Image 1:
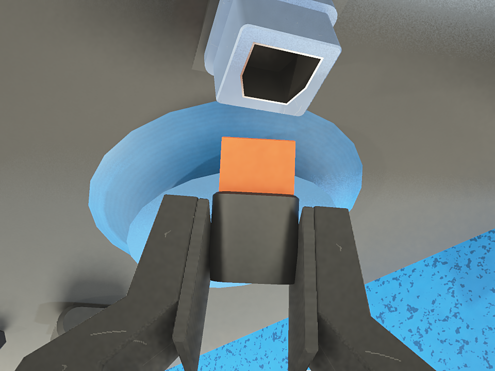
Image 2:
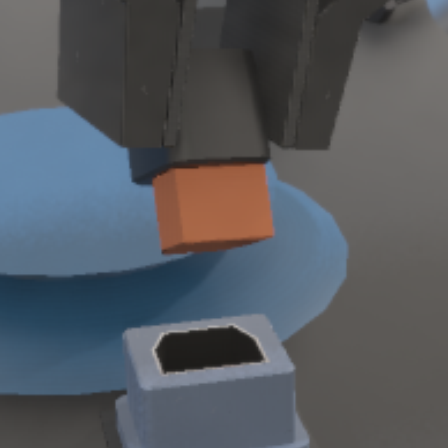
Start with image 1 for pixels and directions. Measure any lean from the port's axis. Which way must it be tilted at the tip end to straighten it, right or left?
left
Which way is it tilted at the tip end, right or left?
right
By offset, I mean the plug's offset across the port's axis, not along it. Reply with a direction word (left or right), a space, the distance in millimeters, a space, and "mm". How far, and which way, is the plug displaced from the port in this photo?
left 7 mm
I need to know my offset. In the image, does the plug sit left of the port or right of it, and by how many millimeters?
Left of it, 7 mm
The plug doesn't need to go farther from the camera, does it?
No, it doesn't.
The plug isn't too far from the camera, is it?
Yes, it is.
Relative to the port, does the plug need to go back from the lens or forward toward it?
Forward toward the lens, 7 mm.
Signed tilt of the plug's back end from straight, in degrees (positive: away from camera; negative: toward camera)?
+26°
